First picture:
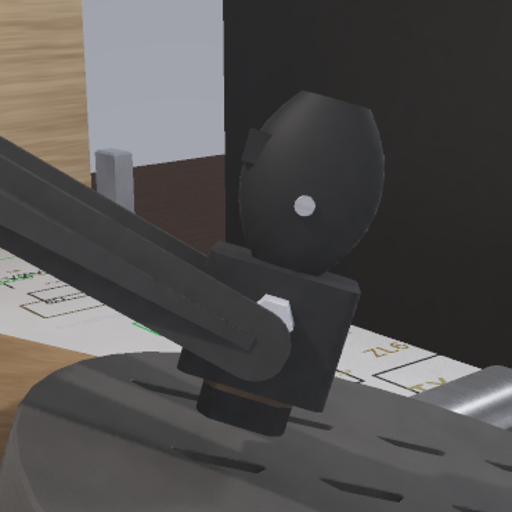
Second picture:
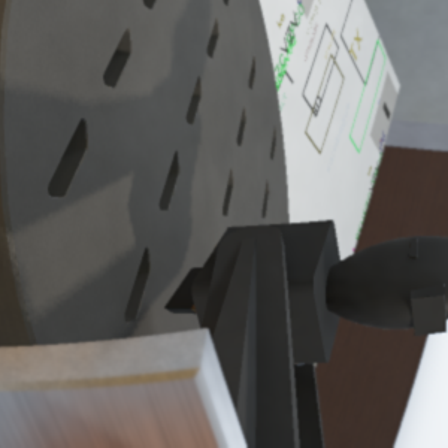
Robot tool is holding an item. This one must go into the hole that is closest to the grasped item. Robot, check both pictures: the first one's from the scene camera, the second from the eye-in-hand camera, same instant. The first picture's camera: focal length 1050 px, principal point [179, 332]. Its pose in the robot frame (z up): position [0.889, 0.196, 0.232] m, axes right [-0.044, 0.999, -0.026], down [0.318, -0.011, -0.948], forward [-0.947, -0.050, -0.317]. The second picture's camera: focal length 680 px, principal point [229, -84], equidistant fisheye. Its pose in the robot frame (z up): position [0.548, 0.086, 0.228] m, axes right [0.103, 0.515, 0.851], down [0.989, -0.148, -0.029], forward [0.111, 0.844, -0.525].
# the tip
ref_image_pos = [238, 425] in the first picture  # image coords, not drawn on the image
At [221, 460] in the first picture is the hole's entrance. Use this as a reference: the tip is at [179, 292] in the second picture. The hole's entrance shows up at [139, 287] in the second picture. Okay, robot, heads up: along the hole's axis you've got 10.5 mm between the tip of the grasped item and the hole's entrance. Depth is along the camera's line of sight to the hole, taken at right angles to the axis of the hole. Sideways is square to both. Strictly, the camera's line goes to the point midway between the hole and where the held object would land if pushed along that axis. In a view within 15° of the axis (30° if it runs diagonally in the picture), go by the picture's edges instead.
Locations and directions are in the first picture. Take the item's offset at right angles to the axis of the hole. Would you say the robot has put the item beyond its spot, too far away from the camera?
No
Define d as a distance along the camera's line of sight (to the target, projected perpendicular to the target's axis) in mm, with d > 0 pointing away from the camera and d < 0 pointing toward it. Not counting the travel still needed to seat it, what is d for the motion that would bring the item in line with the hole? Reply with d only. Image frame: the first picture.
2.0
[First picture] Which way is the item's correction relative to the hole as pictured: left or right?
Left
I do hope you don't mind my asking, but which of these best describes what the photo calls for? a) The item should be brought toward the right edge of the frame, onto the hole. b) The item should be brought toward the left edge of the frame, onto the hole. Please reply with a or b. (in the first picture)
b
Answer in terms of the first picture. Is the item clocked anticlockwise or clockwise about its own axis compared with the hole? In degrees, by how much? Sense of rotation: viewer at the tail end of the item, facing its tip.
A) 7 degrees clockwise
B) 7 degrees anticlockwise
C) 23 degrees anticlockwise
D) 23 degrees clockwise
D
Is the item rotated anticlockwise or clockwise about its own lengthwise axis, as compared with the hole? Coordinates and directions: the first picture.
Clockwise
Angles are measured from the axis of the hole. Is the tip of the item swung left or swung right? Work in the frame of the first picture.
It's swung right.
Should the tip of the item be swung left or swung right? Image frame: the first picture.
It should be swung left.
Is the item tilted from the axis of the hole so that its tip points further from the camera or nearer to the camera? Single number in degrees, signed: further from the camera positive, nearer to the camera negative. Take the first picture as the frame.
-1
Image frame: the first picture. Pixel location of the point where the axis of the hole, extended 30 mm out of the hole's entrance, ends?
[261, 345]
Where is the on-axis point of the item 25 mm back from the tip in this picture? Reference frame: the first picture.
[268, 325]
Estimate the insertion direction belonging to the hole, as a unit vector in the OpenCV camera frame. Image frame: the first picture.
[-0.31, 0.93, 0.22]
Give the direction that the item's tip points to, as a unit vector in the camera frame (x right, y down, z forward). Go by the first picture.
[-0.27, 0.94, 0.20]
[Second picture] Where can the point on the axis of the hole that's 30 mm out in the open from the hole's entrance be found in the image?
[251, 286]
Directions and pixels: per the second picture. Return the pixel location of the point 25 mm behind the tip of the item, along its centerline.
[273, 291]
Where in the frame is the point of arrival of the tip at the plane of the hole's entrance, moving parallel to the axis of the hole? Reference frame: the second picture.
[142, 292]
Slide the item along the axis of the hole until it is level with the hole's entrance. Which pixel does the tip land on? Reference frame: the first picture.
[224, 464]
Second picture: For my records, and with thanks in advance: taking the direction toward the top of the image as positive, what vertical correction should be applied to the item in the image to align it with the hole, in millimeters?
+1.3 mm
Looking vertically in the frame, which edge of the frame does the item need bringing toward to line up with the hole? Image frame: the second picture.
The top edge
